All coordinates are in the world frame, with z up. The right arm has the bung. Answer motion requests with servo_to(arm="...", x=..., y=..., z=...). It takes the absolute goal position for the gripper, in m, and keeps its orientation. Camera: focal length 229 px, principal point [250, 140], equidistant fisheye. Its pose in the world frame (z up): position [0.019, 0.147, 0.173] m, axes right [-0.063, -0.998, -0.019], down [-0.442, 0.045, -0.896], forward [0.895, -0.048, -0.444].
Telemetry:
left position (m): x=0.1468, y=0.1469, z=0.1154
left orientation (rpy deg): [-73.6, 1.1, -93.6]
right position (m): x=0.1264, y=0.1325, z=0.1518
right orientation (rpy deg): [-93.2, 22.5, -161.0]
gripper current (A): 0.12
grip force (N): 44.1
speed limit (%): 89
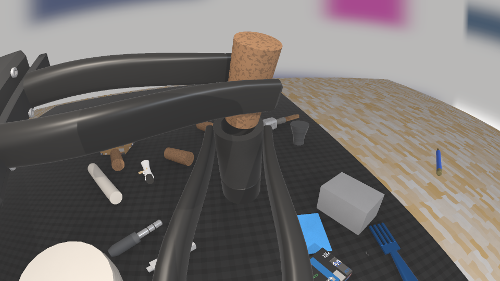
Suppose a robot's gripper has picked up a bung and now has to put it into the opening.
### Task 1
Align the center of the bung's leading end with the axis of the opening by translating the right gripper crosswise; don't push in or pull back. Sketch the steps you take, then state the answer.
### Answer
Now at x=0.1264, y=0.1325, z=0.1518
Move by x=0.0062, y=0.0020, z=0.0019
x: 0.1264 + 0.0062 = 0.1326
y: 0.1325 + 0.0020 = 0.1345
z: 0.1518 + 0.0019 = 0.1537
Answer: servo_to(arm="right", x=0.1326, y=0.1345, z=0.1537)
